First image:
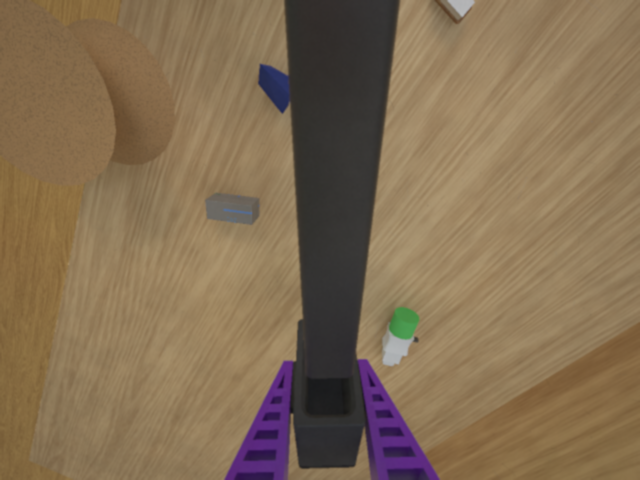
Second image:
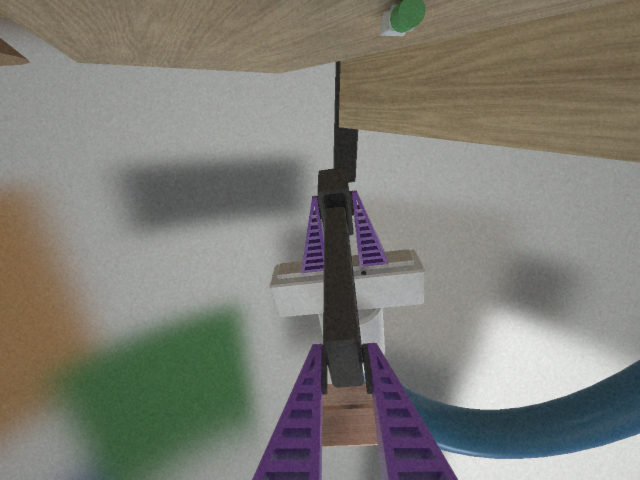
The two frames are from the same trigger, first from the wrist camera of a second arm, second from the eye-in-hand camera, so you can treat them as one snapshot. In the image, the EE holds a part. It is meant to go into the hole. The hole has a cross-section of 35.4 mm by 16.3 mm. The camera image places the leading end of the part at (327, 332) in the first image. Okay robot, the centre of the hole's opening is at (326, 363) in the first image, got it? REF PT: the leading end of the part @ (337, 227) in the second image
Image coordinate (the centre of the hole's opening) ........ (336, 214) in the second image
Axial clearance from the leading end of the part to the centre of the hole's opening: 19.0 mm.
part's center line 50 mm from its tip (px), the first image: (330, 207)
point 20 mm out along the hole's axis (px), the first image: (327, 332)
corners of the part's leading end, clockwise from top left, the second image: (325, 209), (343, 207), (347, 243), (331, 245)
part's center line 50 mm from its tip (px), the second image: (339, 272)
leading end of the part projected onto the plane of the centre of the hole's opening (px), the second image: (336, 213)
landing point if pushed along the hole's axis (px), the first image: (326, 362)

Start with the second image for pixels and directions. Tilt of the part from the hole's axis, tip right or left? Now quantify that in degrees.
0 degrees

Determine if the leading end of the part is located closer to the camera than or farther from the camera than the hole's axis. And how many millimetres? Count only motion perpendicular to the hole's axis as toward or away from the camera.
closer, 0.6 mm

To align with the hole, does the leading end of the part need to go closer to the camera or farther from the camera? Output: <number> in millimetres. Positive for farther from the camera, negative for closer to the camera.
0.6

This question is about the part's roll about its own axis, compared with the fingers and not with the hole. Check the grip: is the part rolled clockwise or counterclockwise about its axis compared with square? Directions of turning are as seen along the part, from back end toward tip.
counterclockwise

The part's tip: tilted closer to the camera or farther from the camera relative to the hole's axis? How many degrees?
0 degrees
